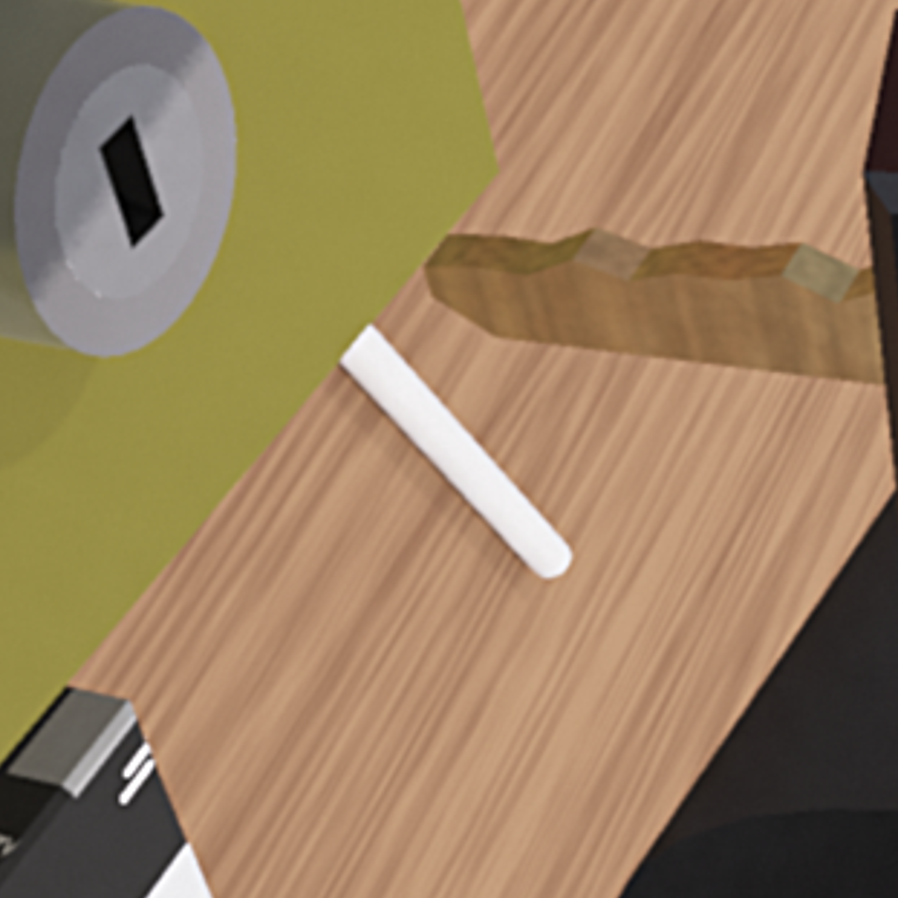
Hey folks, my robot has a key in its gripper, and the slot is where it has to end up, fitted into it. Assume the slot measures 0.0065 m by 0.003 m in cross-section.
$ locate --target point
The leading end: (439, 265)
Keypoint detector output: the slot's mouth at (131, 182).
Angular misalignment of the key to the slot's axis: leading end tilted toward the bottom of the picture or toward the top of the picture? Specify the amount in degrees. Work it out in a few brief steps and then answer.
Leading end at (439, 265)
20 mm back along its center line: (812, 309)
If it were straight, that would be at (808, 332)
The difference has a component of 23.7 px toward the top of the picture
At about 20.64 px/mm, that's 23.7 / 20.64 = 1.1 mm
Its back end leans asin(1.1 / 20) = 3° that way, so its leading end points toward the bottom of the picture
=> 3 deg down

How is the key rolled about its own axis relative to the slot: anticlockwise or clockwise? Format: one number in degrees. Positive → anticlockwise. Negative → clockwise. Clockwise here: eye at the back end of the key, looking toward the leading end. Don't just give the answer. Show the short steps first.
Across its leading end, its midline runs from (435, 250) to (443, 280)
Matched to the slot, that would run from (435, 250) to (443, 280)
So it's rolled about 0°
=> 0

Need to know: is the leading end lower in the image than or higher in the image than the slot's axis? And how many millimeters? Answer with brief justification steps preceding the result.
Leading end at (439, 265), slot at (131, 182)
Gap along the axis ≈ 19.1 mm
Pushed straight in, it lands at (105, 204)
Its miss has a component of 26.1 px toward the bottom of the picture
Scale that way ≈ 19.37 px/mm
Offset = 26.1 / 19.37 = 1.3 mm
=> 1.3 mm lower

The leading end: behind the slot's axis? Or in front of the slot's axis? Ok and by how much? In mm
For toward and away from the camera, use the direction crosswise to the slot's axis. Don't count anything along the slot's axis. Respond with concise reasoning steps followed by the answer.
Leading end at (439, 265), slot at (131, 182)
Gap along the axis ≈ 19.1 mm
Pushed straight in, it lands at (105, 204)
Its miss has a component of 21.4 px toward the viewer
Scale that way ≈ 11.85 px/mm
Offset = 21.4 / 11.85 = 1.8 mm
=> 1.8 mm in front
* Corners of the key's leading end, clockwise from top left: (447, 234), (456, 263), (431, 296), (422, 266)
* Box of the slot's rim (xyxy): [97, 114, 163, 249]
